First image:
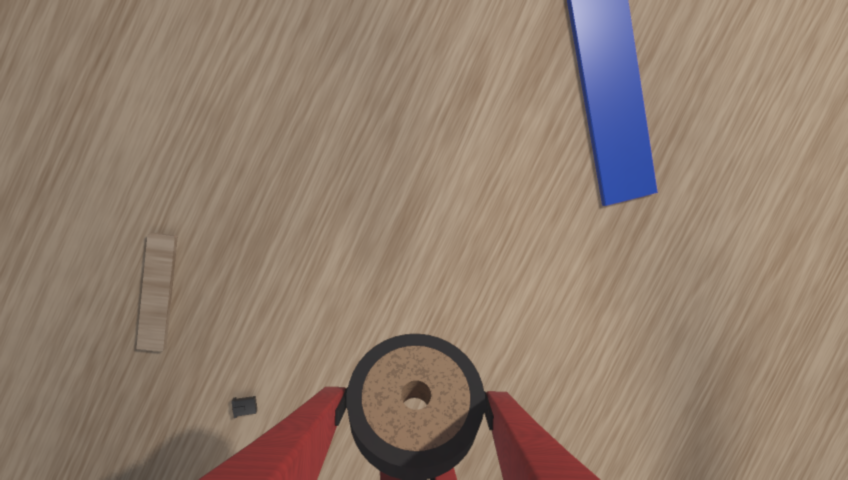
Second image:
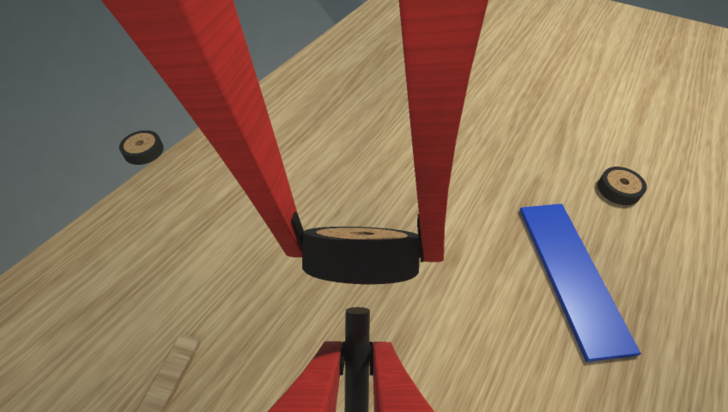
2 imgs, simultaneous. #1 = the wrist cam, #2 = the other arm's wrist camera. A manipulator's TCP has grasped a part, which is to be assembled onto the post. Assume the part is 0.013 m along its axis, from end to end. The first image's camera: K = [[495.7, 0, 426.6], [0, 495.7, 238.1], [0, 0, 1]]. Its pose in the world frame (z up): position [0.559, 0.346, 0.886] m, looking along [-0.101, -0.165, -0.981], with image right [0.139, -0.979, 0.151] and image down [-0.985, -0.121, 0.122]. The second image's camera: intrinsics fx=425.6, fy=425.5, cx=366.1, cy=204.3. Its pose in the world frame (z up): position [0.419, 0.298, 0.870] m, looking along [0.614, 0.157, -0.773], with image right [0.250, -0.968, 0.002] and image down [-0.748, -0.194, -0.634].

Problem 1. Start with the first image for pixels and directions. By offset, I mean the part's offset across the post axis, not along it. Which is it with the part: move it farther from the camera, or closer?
Move it closer to the camera, 5.5 mm.
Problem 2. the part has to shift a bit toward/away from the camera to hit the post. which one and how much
toward, 5.5 mm
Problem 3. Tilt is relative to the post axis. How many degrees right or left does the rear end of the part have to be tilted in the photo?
2° left.
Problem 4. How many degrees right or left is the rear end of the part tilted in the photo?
2° right.
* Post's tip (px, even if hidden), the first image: (414, 444)
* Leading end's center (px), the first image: (414, 411)
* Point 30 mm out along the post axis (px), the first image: (415, 405)
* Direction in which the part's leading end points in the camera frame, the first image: [-0.06, 0.65, 0.76]
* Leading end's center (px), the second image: (360, 270)
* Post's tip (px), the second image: (357, 310)
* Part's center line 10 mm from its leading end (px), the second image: (361, 241)
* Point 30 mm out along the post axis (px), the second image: (358, 219)
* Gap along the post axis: 12.1 mm
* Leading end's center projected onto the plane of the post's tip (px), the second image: (360, 305)
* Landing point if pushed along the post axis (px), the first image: (414, 426)
